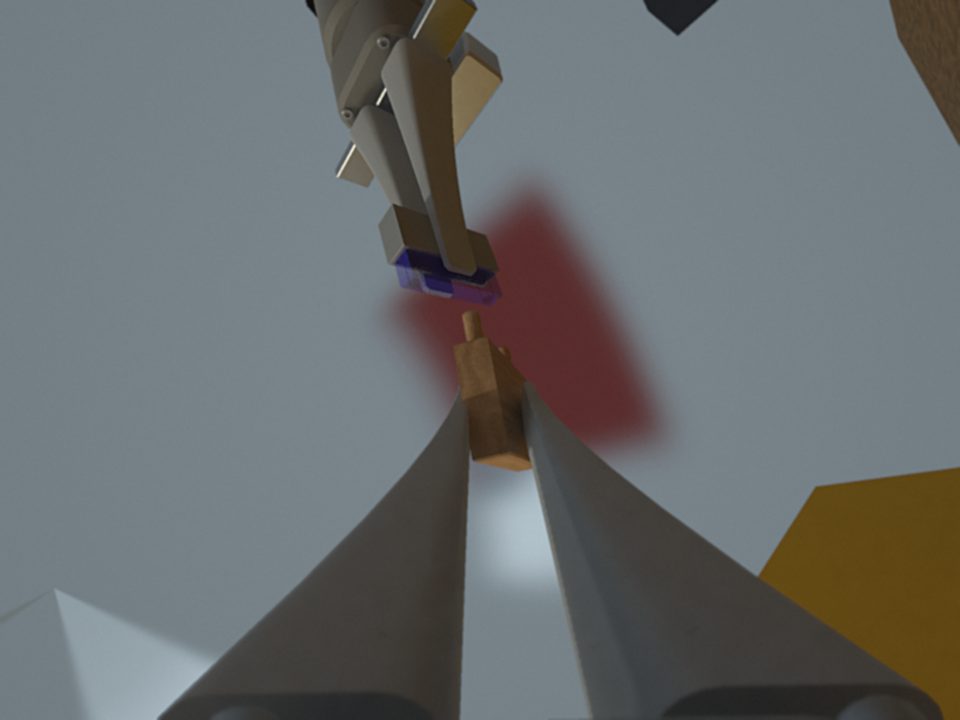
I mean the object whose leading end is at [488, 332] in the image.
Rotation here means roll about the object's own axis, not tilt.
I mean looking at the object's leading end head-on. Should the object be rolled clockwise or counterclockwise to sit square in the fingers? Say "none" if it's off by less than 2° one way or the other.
counterclockwise

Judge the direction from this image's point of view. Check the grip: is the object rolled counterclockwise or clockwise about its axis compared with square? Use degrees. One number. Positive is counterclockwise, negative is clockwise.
+18

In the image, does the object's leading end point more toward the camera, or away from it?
away
